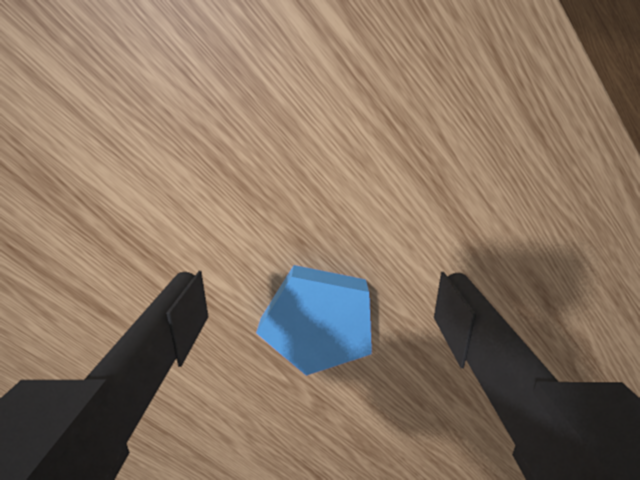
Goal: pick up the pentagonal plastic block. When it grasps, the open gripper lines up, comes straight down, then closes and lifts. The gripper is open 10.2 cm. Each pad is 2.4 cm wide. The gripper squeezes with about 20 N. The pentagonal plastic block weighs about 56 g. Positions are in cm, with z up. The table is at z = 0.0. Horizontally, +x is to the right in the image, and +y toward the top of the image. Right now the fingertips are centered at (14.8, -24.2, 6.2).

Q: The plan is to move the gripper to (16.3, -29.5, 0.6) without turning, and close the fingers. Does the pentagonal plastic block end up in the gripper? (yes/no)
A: no

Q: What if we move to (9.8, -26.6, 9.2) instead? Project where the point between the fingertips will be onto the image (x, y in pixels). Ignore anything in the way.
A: (191, 389)

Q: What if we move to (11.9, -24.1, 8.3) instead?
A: (244, 321)

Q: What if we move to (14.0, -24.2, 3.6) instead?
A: (306, 267)

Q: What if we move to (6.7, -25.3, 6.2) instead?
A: (142, 313)
